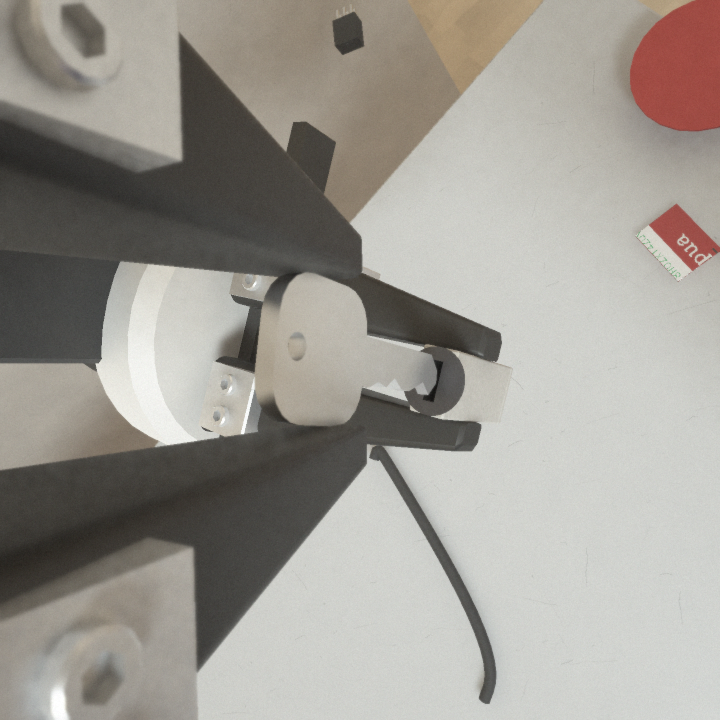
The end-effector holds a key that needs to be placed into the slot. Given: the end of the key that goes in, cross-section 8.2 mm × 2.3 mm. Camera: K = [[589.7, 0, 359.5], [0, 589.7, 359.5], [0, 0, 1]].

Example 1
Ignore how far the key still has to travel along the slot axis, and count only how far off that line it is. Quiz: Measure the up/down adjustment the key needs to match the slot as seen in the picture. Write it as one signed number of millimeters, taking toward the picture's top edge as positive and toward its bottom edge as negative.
-0.8 mm
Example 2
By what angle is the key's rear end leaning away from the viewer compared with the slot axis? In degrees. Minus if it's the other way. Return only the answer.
-1.8
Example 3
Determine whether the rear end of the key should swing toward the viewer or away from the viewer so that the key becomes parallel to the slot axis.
Away
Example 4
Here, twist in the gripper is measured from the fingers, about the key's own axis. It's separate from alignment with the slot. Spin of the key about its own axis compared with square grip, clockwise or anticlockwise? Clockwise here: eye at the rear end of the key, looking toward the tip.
Clockwise
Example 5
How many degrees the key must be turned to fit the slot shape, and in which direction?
9.6° clockwise
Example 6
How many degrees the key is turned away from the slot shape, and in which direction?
9.6° counterclockwise
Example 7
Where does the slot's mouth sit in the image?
(433, 380)
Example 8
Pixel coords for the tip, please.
(431, 376)
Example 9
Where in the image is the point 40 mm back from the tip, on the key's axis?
(309, 350)
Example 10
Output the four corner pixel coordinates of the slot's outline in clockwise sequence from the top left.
(432, 359), (443, 361), (433, 402), (422, 399)
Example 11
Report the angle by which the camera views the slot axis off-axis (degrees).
28.3°
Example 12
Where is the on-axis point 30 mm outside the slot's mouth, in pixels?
(346, 363)
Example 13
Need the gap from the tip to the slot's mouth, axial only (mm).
1.3 mm
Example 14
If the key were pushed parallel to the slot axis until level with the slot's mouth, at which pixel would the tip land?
(434, 377)
